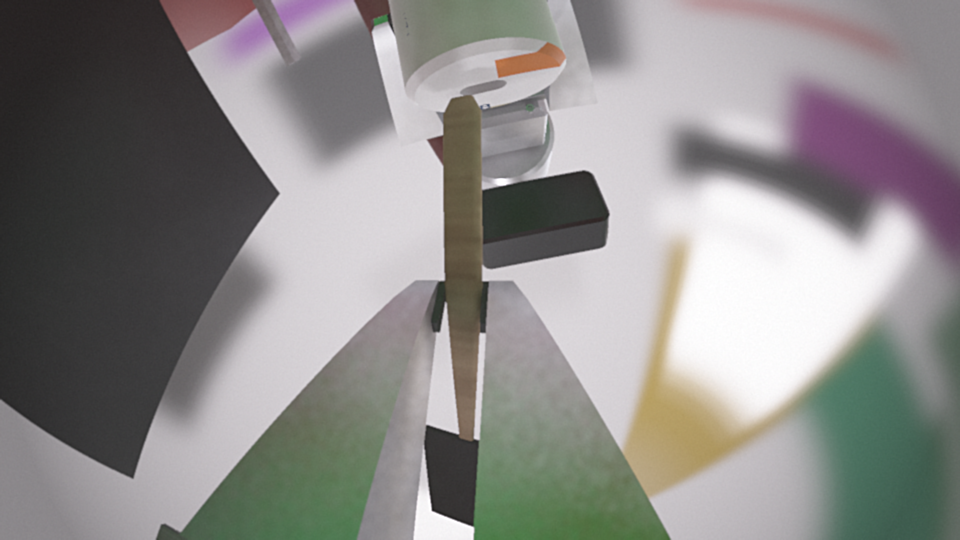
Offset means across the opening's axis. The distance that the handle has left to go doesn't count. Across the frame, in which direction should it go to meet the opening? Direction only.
right
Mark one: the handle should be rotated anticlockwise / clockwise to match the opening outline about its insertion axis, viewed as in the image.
clockwise
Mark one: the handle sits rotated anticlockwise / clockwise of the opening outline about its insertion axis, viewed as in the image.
anticlockwise
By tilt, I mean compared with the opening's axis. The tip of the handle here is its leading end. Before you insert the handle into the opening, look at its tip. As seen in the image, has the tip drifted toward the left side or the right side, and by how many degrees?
The right side, 12 degrees
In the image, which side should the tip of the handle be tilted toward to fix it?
Left
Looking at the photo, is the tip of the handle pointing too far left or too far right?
It's pointing too far right.
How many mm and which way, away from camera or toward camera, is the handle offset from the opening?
12 mm toward the camera.
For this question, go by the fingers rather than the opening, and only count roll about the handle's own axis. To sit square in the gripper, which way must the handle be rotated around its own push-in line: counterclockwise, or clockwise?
It must be rotated clockwise, by 23 degrees.
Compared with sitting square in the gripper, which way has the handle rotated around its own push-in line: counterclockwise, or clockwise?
It has rotated counterclockwise, by 23 degrees.
